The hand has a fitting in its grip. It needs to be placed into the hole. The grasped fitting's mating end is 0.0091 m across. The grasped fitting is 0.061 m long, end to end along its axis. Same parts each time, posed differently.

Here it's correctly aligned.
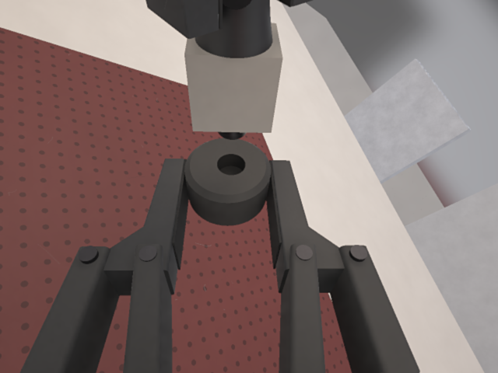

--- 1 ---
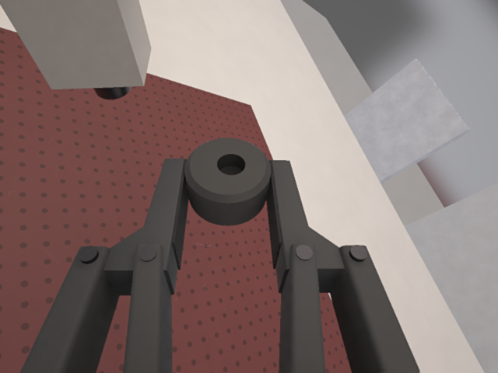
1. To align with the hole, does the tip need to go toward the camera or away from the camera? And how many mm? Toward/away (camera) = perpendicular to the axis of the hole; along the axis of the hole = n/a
Toward, 8 mm

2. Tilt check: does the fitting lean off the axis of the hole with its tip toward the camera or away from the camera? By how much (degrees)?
Away, 1°

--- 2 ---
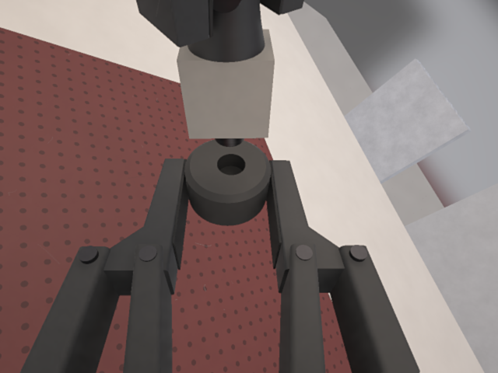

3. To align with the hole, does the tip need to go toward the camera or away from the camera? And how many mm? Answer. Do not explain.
Away, 2 mm

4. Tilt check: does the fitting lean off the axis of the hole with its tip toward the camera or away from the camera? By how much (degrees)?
Toward, 3°

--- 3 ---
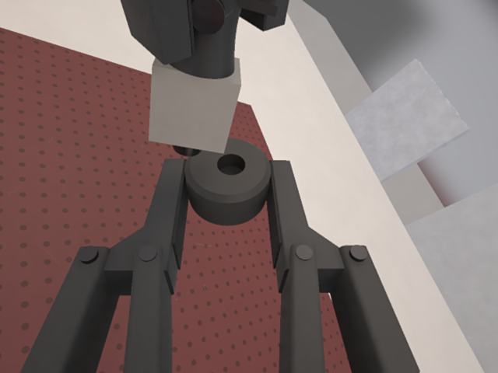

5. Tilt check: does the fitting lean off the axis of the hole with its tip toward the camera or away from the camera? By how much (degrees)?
Toward, 7°

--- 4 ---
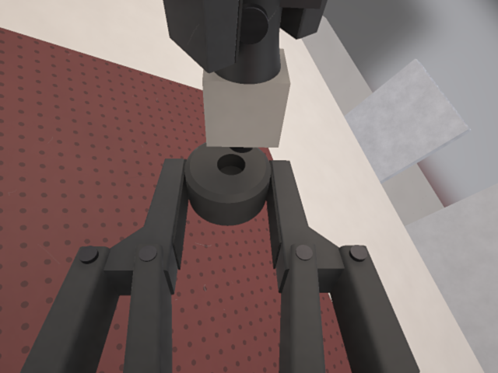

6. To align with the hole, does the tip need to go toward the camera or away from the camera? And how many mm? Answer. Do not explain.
Toward, 2 mm

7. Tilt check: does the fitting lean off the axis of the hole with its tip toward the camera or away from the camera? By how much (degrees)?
0°
